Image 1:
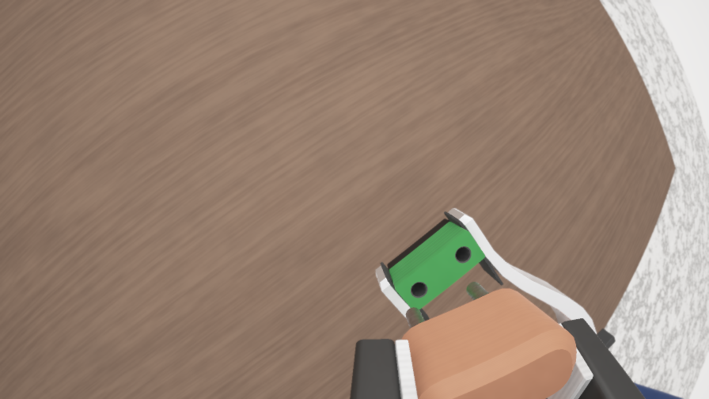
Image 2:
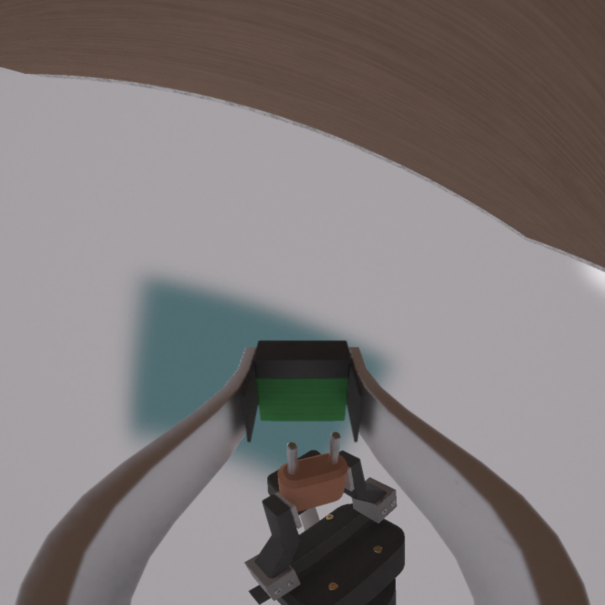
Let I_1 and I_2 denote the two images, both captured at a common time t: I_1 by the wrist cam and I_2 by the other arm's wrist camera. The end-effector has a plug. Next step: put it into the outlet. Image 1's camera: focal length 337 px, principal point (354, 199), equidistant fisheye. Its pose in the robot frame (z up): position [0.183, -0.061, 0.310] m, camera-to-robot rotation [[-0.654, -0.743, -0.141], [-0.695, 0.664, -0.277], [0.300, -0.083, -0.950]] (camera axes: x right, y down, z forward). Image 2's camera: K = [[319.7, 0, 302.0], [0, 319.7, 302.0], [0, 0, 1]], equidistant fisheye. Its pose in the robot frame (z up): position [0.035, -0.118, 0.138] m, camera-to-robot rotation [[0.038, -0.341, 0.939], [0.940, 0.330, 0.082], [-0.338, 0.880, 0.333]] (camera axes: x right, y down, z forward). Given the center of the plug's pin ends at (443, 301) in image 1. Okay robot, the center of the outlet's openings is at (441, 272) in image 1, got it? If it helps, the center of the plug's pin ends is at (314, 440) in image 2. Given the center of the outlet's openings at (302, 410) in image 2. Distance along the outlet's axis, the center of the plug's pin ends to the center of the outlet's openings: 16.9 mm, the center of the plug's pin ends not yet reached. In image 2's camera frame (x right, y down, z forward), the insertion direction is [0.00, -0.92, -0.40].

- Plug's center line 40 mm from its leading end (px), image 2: (312, 491)
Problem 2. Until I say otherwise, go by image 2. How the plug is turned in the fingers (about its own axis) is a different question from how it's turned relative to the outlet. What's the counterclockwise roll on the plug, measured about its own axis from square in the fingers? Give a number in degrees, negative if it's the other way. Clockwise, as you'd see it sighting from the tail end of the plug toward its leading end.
22
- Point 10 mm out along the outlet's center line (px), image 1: (449, 282)
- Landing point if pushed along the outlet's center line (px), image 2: (315, 410)
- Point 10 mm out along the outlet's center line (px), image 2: (302, 428)
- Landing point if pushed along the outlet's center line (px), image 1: (430, 282)
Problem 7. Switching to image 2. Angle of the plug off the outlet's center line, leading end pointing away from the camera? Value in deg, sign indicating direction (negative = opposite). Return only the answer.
0
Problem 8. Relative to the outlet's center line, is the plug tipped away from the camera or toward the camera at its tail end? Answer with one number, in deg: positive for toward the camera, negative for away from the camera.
0
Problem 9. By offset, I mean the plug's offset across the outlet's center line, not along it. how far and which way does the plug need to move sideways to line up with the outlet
4.8 mm left
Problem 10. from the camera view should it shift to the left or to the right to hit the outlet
to the left
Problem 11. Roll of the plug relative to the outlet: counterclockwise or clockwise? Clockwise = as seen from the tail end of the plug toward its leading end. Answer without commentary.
Clockwise
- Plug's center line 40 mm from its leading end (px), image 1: (495, 379)
